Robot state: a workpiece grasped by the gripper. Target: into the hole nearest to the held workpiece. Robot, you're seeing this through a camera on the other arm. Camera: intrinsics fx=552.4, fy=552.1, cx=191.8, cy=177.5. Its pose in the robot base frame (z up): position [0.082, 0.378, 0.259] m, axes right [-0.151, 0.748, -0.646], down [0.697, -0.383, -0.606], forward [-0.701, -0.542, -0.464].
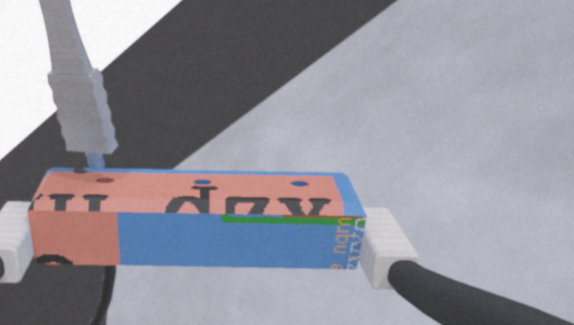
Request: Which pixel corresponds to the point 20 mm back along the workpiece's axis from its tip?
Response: (75, 80)
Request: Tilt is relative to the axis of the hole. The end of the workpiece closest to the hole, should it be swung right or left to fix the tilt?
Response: It should be swung left.
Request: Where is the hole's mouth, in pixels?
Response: (105, 180)
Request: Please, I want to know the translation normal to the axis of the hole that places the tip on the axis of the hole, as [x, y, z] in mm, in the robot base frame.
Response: [-1.1, 0.8, -1.0]
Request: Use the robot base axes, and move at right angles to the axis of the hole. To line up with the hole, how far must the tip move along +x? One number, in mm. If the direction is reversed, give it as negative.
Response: -1.1
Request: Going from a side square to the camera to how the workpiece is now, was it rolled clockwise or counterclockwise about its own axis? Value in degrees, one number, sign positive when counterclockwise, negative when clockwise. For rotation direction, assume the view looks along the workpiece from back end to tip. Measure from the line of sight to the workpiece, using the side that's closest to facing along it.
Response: -35
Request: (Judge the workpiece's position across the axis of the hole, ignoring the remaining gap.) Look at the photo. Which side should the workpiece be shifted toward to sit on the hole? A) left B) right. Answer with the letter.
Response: B
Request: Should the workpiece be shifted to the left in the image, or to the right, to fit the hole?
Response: It should be shifted to the right.
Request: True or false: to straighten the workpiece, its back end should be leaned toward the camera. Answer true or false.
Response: false
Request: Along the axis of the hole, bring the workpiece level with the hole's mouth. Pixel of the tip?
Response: (98, 182)
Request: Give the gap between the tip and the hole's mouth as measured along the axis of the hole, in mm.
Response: 3.8
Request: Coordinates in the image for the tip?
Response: (97, 166)
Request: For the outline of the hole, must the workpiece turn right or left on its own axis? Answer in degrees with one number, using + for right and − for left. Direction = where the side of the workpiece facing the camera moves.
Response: +19
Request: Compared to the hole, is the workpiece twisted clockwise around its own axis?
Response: yes
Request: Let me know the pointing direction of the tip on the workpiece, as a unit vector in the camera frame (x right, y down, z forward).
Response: [0.12, 0.83, 0.54]
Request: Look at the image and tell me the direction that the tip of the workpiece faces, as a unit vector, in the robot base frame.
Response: [0.18, -0.52, -0.84]
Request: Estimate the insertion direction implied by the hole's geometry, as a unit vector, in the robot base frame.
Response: [0.27, -0.61, -0.75]
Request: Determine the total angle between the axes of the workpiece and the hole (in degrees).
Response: 9
